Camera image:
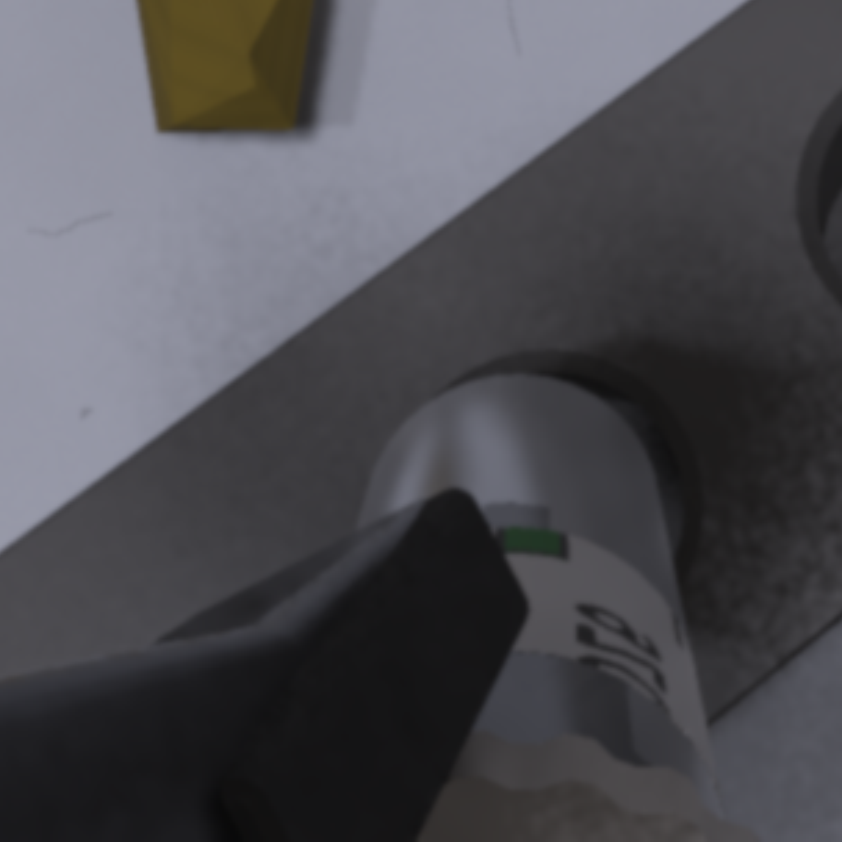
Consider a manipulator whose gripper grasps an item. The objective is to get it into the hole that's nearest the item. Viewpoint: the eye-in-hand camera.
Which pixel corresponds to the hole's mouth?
(543, 509)

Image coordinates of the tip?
(513, 515)

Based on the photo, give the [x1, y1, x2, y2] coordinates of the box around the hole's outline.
[403, 370, 681, 652]

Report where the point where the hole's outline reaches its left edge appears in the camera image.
(403, 509)

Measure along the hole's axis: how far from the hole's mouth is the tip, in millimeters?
Can't tell exactly from nearly end-on: probably 17 to 40 mm. A look from the side would help.

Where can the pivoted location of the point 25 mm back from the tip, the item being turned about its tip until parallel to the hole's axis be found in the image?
(463, 511)

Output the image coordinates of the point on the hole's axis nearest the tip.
(506, 505)

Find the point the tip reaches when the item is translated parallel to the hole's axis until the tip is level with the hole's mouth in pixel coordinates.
(549, 518)

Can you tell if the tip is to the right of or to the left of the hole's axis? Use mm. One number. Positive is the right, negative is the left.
1

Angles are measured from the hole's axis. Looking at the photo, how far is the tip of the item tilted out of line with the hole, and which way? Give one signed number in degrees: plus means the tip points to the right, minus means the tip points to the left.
-8°

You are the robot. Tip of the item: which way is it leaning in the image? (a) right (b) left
b

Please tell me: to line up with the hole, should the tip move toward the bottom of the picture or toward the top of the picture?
up

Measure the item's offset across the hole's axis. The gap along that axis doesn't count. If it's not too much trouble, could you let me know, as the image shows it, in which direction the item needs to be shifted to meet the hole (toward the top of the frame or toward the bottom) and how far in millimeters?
Toward the top of the frame, 1 mm

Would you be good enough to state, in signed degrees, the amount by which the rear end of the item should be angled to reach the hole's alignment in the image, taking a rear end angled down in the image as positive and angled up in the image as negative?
-16°
